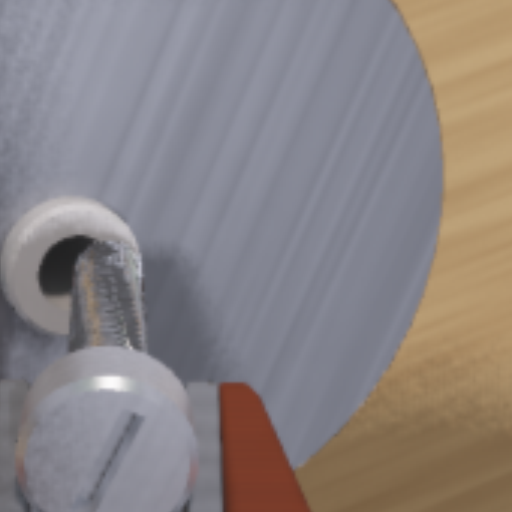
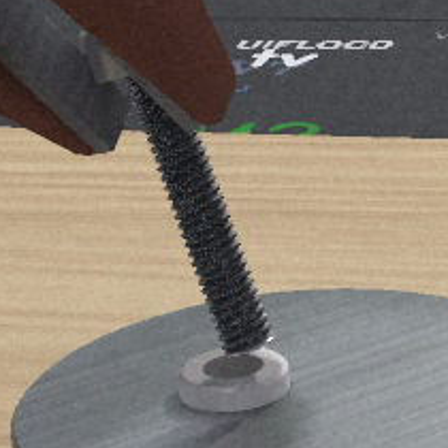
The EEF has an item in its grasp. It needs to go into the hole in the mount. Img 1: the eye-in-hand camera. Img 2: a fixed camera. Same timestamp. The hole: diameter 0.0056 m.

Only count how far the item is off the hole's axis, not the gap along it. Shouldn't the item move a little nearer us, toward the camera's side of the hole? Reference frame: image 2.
No
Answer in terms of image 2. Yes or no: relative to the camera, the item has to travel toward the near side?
No
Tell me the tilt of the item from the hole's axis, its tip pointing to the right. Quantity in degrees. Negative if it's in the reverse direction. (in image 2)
15
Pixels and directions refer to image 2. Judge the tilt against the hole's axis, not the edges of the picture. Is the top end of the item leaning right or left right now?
Left
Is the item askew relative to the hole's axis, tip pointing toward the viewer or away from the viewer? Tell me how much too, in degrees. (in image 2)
11° toward
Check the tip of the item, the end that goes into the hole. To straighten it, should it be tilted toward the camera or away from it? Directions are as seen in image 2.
Away from it
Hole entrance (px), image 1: [75, 273]
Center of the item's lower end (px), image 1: [108, 272]
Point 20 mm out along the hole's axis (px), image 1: [172, 368]
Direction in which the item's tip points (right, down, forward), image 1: [0.01, -0.38, 0.93]
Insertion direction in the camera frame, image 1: [-0.30, -0.35, 0.89]
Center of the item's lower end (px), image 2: [250, 347]
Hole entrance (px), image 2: [232, 366]
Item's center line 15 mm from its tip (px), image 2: [194, 194]
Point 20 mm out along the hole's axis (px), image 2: [214, 159]
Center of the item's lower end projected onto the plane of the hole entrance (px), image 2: [252, 367]
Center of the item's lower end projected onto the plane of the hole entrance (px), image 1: [99, 265]
